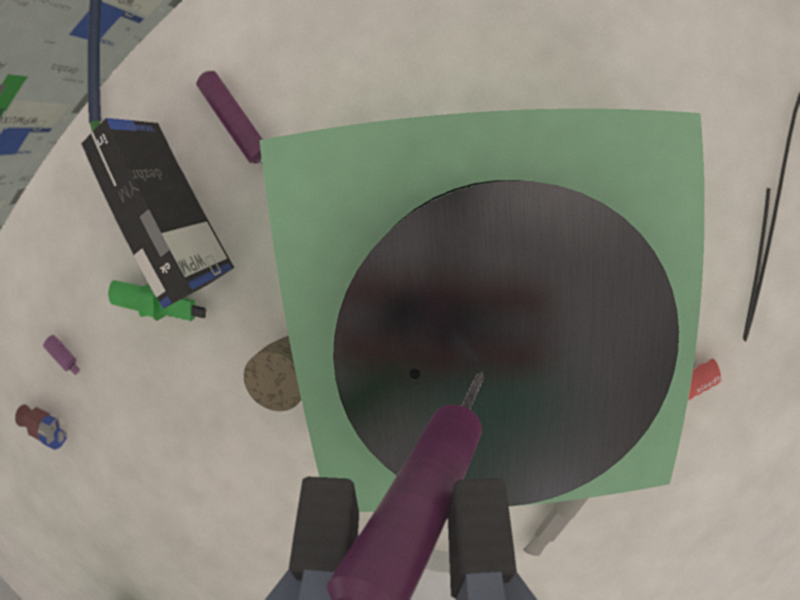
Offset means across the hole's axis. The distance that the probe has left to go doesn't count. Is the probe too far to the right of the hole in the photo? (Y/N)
Y
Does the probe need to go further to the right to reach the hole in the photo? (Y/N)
N
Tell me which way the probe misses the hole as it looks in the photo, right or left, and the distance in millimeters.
Right, 18 millimeters
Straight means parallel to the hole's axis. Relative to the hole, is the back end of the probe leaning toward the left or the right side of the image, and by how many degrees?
Toward the left side, 15 degrees
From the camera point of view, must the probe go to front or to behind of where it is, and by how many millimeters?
To behind, 1 mm
